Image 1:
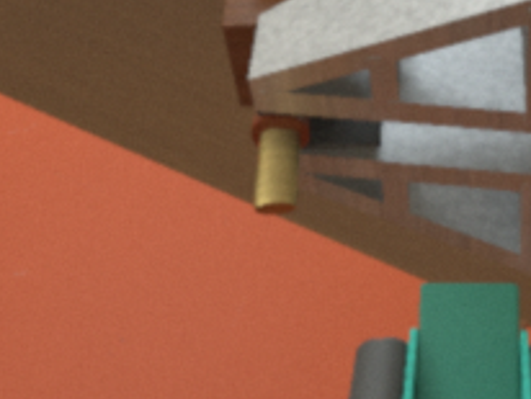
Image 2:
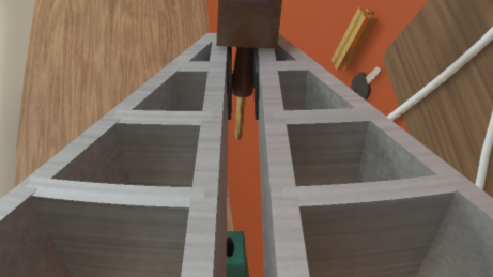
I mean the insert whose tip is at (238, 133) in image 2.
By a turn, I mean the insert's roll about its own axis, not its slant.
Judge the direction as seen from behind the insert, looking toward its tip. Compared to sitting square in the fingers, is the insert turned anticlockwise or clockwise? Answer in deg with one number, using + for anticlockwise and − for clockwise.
0
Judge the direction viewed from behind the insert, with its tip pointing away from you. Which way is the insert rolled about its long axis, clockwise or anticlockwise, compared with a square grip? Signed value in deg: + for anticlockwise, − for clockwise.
0
